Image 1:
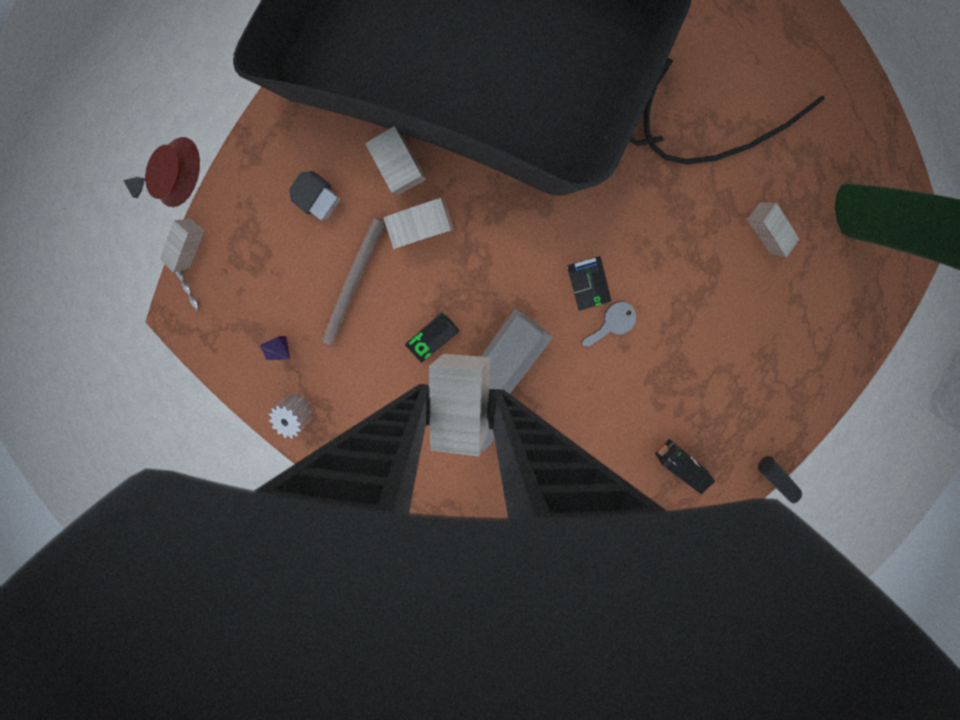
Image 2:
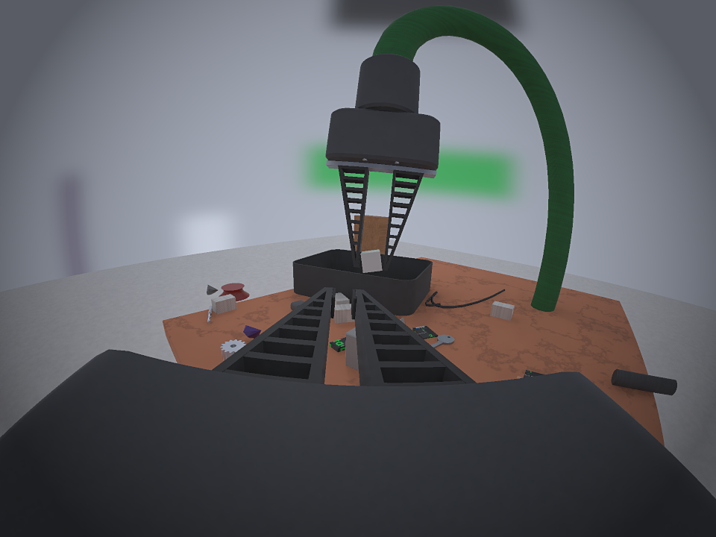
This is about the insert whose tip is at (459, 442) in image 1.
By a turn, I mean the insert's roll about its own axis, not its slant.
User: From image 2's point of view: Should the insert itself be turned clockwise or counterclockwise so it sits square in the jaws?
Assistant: Clockwise
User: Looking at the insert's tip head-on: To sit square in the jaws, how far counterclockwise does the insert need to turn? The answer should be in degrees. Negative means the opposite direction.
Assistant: -13
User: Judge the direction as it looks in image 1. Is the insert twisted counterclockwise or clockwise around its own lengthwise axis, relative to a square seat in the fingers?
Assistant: Clockwise
